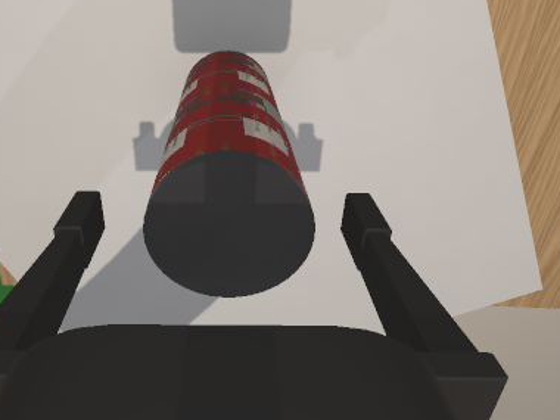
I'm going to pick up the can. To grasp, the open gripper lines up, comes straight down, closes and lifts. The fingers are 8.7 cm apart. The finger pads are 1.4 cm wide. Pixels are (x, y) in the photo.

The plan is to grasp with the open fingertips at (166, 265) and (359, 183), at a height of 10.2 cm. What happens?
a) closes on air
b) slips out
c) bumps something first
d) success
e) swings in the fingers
b
